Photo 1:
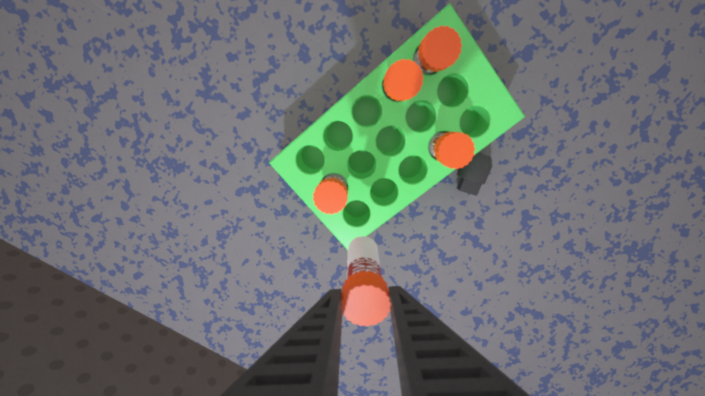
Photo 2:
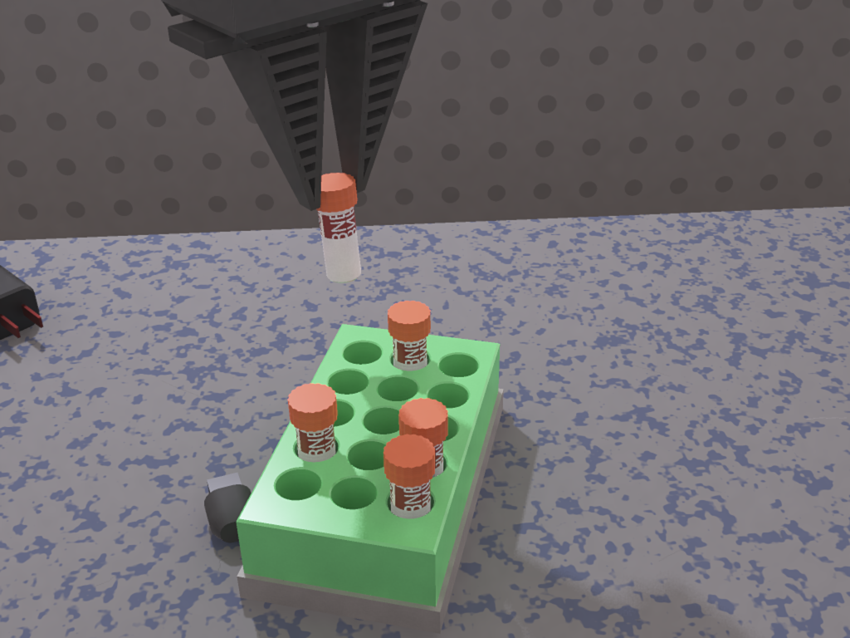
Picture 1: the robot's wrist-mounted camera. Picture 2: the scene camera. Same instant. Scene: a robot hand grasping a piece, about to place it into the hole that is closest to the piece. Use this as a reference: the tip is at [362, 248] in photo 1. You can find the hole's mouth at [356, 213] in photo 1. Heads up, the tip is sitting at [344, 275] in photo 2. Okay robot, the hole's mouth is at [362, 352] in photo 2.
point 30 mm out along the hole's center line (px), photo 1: [356, 231]
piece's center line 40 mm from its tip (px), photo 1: [365, 300]
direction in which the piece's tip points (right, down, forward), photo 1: [0.00, -0.33, 0.94]
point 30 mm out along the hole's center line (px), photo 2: [359, 295]
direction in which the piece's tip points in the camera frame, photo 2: [0.07, 0.85, 0.51]
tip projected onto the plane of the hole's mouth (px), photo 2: [348, 349]
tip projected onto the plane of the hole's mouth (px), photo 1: [362, 222]
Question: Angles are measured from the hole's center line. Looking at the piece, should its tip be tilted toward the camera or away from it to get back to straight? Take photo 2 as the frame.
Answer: away
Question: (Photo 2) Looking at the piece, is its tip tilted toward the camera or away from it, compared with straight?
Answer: toward
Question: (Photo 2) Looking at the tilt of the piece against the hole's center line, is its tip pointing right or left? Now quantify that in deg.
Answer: right, 3°
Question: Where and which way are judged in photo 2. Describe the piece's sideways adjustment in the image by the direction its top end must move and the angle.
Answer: Right, 3°
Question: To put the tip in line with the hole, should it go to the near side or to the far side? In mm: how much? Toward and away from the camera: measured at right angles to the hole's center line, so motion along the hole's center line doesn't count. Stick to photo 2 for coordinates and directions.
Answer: near side, 3.0 mm
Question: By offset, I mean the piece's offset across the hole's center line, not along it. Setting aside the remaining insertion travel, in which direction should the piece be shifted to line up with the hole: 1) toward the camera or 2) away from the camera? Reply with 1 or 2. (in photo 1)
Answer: 1
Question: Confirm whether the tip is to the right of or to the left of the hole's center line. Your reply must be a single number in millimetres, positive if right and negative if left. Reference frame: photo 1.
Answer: 3.4
